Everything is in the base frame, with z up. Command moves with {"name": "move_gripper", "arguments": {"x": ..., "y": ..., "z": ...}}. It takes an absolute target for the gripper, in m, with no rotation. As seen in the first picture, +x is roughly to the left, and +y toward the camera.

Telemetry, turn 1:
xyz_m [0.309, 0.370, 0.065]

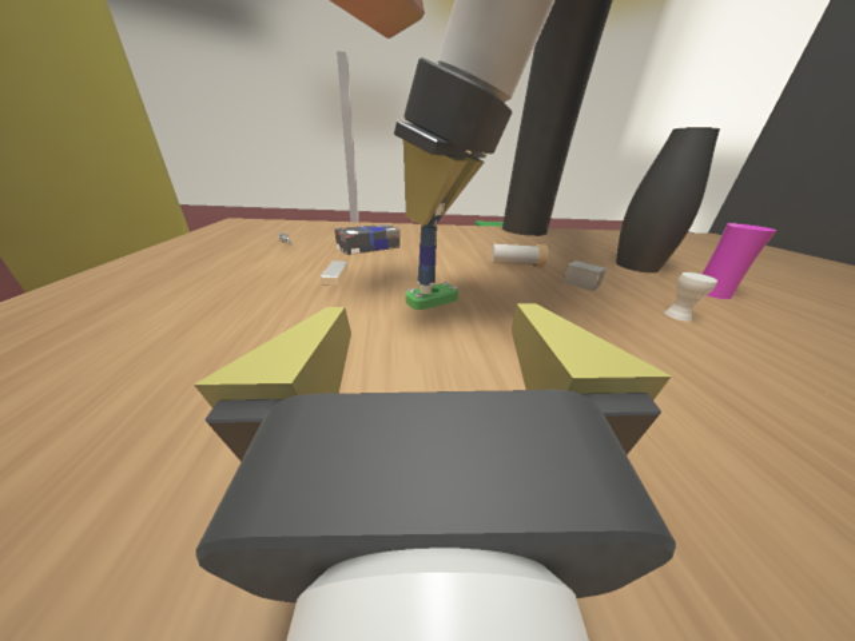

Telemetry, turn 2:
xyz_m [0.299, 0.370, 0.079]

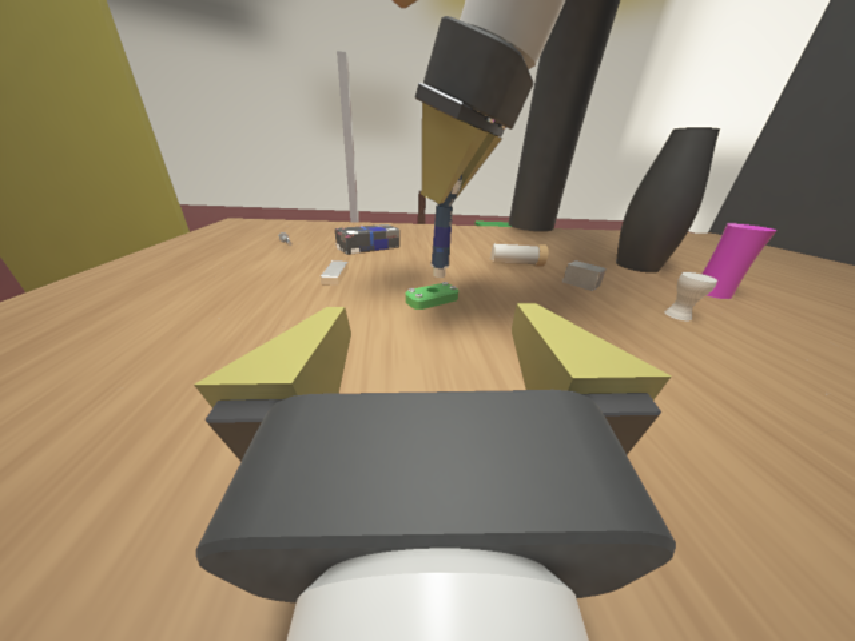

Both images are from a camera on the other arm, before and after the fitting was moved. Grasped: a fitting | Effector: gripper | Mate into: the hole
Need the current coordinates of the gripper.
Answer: [0.299, 0.370, 0.079]
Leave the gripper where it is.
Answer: {"name": "move_gripper", "arguments": {"x": 0.299, "y": 0.370, "z": 0.079}}
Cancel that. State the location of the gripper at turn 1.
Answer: [0.309, 0.370, 0.065]
